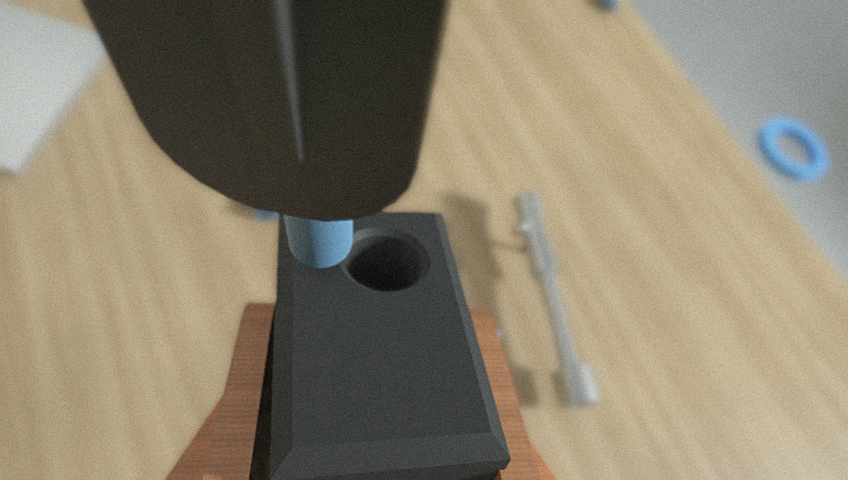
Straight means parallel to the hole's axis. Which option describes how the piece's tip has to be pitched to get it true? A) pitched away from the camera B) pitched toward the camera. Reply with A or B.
B
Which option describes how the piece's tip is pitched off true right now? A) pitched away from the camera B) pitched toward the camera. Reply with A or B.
A
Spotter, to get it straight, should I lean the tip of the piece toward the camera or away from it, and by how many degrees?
Toward the camera, 17°
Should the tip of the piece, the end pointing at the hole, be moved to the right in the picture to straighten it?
No
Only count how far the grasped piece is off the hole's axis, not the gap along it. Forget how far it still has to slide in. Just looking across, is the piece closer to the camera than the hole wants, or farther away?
closer
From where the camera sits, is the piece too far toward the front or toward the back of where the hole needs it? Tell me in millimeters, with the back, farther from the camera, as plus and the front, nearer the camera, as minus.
-1 mm
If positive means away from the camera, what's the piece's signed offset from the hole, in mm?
-1 mm
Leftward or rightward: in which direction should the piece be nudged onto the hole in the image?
Rightward
